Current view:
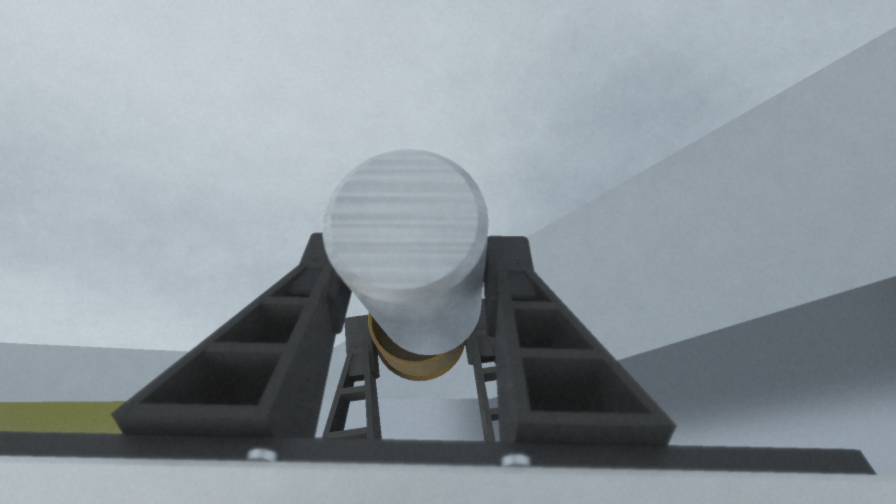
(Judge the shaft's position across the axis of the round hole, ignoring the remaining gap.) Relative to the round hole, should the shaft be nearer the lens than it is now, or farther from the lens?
Farther
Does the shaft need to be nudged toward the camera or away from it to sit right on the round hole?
Away from it
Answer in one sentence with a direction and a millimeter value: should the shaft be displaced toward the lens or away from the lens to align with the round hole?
It should be displaced 4.7 mm away from the lens.
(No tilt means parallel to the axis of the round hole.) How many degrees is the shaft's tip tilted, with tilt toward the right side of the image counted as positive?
2°
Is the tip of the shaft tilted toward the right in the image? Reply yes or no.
yes
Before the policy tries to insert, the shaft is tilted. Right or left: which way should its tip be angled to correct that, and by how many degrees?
Left, 2 degrees
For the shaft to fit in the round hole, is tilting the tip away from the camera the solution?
No
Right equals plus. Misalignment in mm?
5.4 mm
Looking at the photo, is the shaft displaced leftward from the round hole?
No
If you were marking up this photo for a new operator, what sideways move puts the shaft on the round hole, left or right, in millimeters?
Left, 5.4 mm
